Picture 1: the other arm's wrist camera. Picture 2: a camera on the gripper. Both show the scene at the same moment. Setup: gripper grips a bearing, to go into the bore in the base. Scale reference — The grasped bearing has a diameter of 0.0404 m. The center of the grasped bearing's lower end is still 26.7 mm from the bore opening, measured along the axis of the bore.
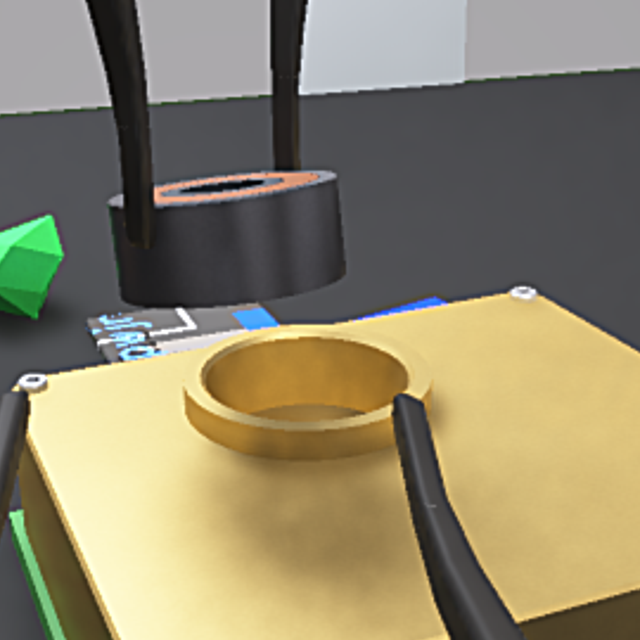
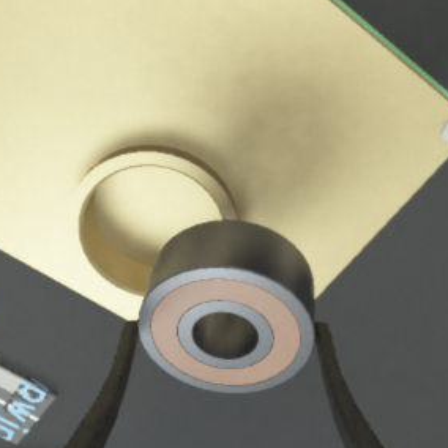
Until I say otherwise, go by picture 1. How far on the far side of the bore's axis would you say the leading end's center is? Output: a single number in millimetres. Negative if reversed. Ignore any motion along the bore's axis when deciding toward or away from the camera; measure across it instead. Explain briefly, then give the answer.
Picture 1: leading end at (233, 282), bore at (306, 372)
Picture 2: leading end at (232, 286), bore at (153, 235)
Let g be the gap along the axis, d the offset away from picture 1's camera, and s the offset to the right in picture 1
s ≈ -13.3 mm
In picture 1 it looks 16.1 mm out along the axis: 0.91 g + 0.42 d + 0.01 s = 16.1
In picture 2 it looks 22.2 mm across the axis (right is positive): -0.64 d - 0.77 s = 22.2
Solving: g = 26.5 mm, d = -18.7 mm
Answer: -18.7
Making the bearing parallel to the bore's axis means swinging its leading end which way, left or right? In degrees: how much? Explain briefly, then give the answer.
Leading end at (233, 282)
10 mm back along its center line: (226, 227)
If it were straight, that would be at (231, 229)
The difference has a component of 4.5 px left
At about 5.68 px/mm, that's 4.5 / 5.68 = 0.8 mm
Its rear end leans asin(0.8 / 10) = 5° that way, so its leading end points right
Answer: 5° left
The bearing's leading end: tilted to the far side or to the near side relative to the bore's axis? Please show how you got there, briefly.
Leading end at (233, 282)
10 mm back along its center line: (226, 227)
If it were straight, that would be at (231, 229)
The difference has a component of 3.0 px to the far side
At about 1.77 px/mm, that's 3.0 / 1.77 = 1.7 mm
Its rear end leans asin(1.7 / 10) = 10° that way, so its leading end points to the near side
Answer: near side
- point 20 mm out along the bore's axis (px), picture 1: (305, 279)
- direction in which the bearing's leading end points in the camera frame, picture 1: [0.11, 0.98, 0.19]
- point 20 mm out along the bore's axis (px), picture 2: (143, 270)
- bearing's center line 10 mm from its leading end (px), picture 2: (228, 314)
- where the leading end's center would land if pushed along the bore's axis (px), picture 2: (232, 238)
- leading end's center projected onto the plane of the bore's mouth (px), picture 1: (238, 416)
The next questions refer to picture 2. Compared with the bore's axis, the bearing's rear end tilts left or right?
left
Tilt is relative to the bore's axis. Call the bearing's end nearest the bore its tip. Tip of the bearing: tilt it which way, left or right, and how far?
4° to the left
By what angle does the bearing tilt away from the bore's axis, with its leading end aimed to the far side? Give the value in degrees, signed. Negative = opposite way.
-10
